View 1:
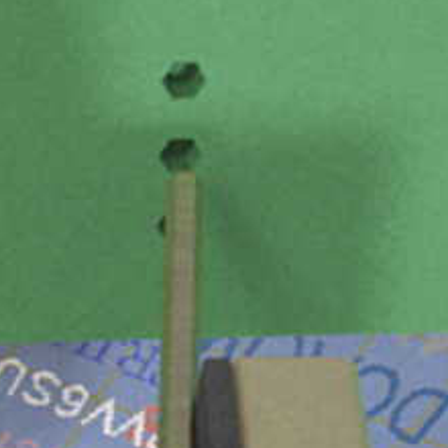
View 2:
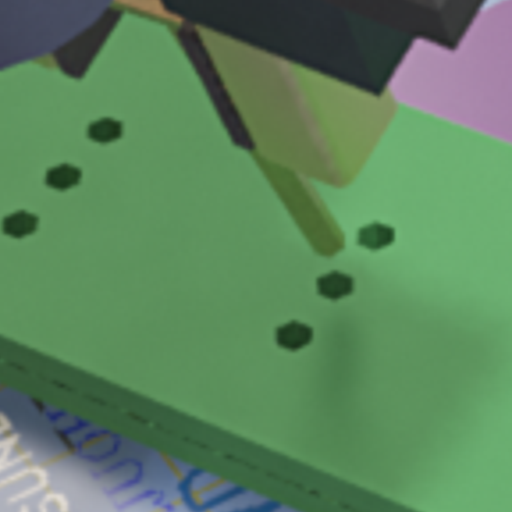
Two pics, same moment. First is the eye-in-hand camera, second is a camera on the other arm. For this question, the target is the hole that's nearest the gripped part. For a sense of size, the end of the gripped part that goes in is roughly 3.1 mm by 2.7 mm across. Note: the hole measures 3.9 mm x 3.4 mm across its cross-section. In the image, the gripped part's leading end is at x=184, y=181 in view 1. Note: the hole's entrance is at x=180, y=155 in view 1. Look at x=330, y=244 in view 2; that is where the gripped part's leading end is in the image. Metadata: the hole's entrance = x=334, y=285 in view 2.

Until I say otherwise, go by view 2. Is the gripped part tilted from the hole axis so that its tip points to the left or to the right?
Right
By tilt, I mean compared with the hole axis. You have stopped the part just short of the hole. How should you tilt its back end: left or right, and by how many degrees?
Right, 16°
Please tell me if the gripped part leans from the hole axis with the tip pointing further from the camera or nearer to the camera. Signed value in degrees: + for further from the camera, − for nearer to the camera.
12
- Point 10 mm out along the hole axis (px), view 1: x=192, y=211
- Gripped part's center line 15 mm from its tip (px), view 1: x=180, y=322
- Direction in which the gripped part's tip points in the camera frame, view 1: [0.09, -0.82, 0.57]
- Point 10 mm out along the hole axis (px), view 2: x=327, y=204
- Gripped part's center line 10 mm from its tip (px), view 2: x=292, y=186
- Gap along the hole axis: 5 mm
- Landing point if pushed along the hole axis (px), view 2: x=334, y=284
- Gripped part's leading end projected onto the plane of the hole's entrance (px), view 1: x=179, y=154
